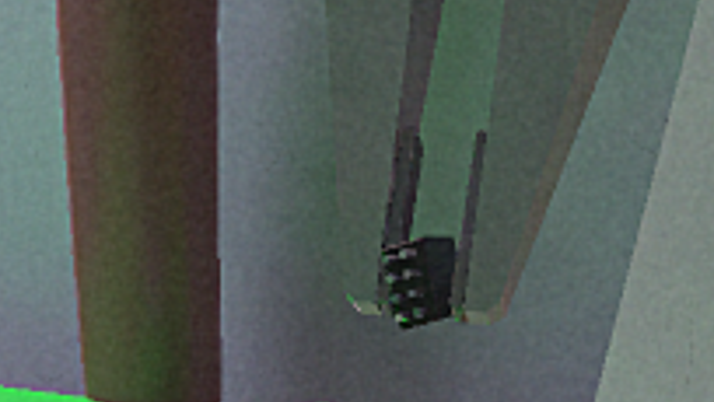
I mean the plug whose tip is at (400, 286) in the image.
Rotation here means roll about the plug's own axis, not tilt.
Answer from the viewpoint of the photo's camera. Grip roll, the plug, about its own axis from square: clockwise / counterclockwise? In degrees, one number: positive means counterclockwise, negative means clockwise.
19

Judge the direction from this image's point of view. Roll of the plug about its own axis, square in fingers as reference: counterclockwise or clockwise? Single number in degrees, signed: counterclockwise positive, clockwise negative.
19
